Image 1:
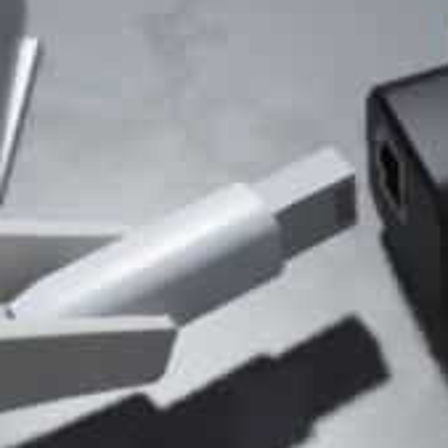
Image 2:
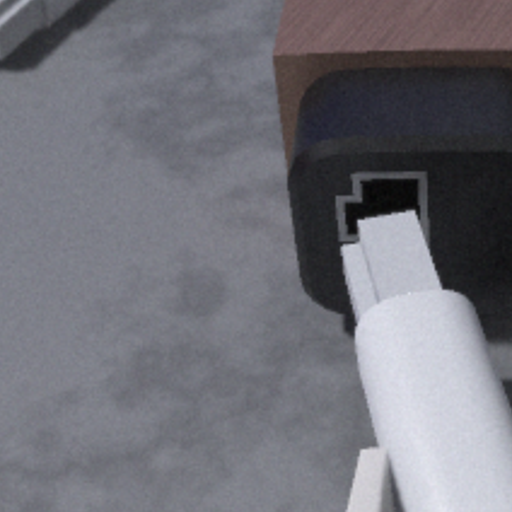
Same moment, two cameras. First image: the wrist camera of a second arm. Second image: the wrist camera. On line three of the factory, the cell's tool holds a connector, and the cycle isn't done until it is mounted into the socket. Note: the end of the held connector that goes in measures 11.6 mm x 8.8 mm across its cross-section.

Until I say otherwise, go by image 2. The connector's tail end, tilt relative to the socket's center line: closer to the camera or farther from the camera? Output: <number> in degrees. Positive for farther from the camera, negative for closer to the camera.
-2
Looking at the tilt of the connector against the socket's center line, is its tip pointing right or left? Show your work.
Tip at (389,252)
30 mm back along its center line: (447,440)
If it were straight, that would be at (380,449)
The difference has a component of 66.0 px right
At about 10.03 px/mm, that's 66.0 / 10.03 = 6.6 mm
Its tail end leans asin(6.6 / 30) = 13° that way, so its tip points left
Final answer: left
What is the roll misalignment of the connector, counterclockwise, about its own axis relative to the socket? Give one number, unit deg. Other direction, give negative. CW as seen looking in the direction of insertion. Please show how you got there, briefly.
Across its tip, its midline runs from (352,259) to (425,245)
Matched to the socket, that would run from (352,258) to (425,246)
So it's rolled about 1° counterclockwise
Final answer: 1
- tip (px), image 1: (345,184)
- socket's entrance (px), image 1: (392,174)
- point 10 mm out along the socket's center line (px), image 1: (331,193)
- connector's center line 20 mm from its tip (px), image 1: (233,242)
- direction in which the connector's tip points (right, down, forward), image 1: [0.84, -0.39, 0.39]
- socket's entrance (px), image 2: (391,217)
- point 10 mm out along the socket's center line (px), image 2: (389,270)
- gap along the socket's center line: 7.8 mm
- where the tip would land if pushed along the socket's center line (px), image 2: (391,211)
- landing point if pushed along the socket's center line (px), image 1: (392,170)
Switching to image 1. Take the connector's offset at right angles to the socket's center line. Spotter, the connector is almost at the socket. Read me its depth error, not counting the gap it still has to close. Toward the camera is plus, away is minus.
+0.7 mm
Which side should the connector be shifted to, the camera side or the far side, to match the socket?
The far side, 0.7 mm.
